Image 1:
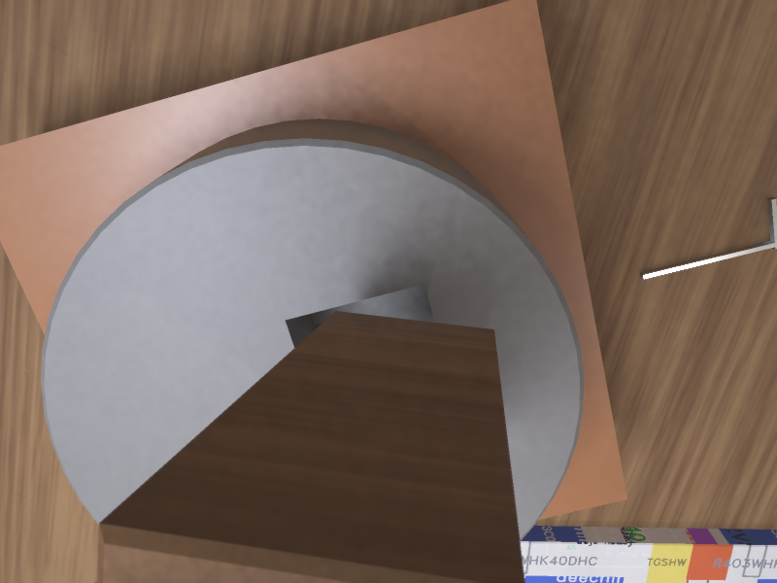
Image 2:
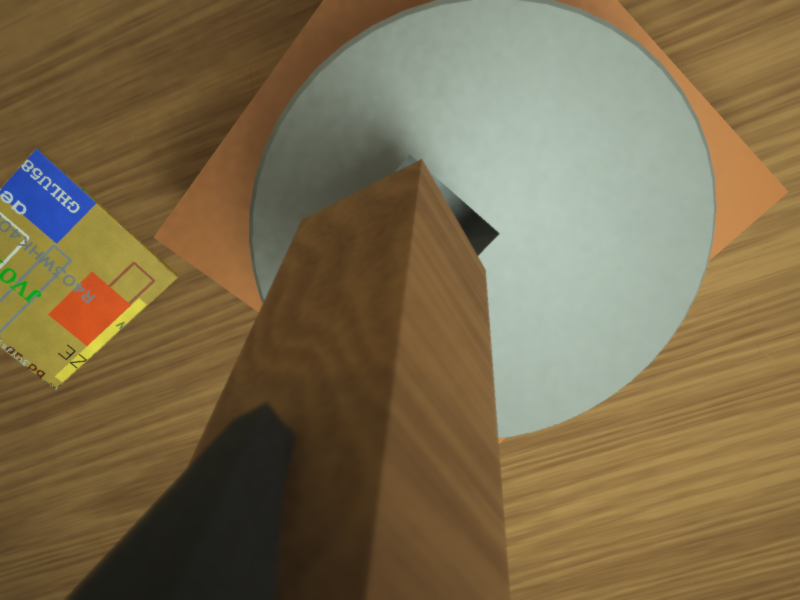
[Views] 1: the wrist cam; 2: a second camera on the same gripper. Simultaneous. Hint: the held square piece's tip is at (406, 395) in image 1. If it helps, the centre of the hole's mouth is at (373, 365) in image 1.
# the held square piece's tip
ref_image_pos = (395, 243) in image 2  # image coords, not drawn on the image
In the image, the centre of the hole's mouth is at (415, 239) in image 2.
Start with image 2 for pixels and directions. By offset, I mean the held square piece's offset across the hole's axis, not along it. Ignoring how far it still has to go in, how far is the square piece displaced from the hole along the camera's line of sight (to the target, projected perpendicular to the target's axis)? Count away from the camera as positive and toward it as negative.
-5.9 mm
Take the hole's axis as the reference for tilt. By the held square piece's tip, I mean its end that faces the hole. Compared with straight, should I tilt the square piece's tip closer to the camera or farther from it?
Farther from the camera.
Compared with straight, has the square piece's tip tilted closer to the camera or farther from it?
Closer to the camera.
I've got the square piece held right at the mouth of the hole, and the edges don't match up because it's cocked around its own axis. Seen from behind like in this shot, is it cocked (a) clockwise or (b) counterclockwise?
a
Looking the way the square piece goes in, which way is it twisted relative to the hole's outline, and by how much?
Clockwise, 20°
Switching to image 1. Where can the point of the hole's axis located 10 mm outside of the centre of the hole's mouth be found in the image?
(373, 382)
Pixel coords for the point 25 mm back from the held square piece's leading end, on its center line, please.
(395, 428)
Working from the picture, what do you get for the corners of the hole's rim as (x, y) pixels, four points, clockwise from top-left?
(285, 320), (424, 284), (457, 409), (326, 441)
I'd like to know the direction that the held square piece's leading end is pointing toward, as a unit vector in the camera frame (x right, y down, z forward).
[0.12, -0.15, 0.98]
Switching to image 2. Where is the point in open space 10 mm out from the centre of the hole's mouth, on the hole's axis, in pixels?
(416, 249)
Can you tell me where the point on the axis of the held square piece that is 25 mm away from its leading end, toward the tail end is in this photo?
(386, 294)
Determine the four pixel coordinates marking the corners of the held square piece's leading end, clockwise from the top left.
(308, 219), (420, 162), (480, 266), (375, 309)
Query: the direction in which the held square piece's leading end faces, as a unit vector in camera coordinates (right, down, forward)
[0.08, -0.59, 0.80]
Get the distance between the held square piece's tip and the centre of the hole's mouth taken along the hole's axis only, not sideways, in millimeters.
21.1
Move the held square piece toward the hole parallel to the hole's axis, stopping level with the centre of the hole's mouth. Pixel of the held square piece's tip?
(396, 222)
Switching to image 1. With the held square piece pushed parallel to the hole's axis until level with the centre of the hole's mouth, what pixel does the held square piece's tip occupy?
(403, 359)
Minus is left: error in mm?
8.4 mm
